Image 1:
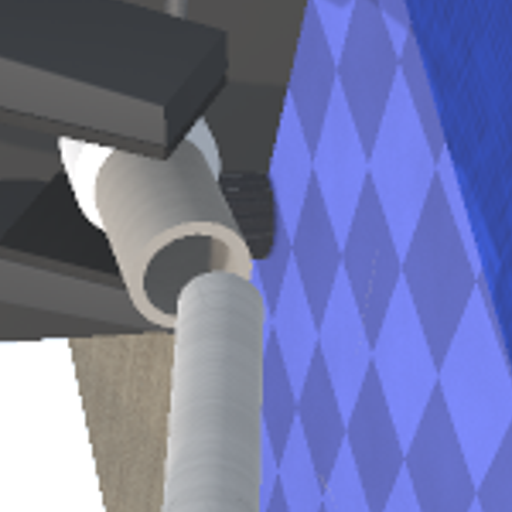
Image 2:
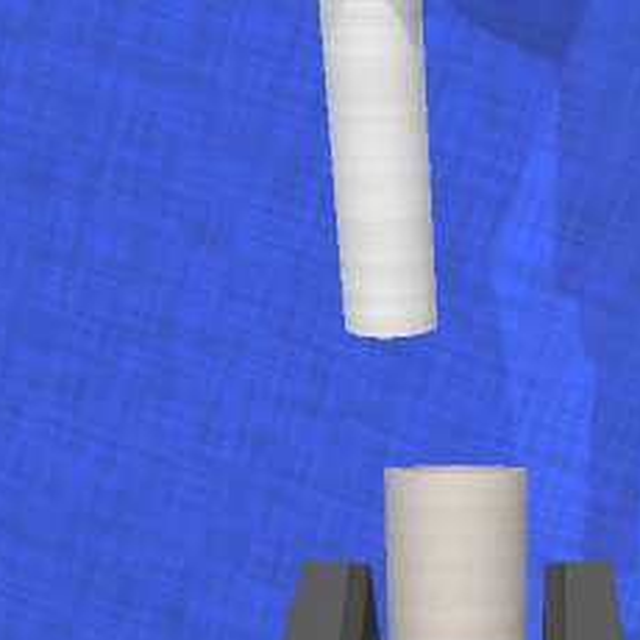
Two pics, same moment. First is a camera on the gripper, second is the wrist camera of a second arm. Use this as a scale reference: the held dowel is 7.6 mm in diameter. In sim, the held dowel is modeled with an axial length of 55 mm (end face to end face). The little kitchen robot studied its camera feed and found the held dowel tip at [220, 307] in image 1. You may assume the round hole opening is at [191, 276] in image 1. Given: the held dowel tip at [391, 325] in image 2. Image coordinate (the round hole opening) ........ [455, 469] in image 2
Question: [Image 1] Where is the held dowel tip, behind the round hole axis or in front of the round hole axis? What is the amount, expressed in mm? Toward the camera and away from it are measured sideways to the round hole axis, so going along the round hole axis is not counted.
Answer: in front, 5.0 mm

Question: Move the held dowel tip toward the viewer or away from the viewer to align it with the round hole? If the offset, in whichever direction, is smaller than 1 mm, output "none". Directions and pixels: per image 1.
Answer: away

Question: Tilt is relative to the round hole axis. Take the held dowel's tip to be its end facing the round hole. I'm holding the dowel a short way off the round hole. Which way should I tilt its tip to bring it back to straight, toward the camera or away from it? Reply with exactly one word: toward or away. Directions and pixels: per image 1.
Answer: toward

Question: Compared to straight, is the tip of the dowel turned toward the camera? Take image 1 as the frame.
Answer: No
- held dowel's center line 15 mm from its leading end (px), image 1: [215, 420]
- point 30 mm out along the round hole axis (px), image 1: [281, 488]
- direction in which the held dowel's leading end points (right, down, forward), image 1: [0.00, -0.76, 0.65]
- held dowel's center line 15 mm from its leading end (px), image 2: [379, 132]
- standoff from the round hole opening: 11.8 mm
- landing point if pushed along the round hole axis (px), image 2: [394, 469]
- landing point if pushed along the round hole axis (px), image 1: [187, 230]
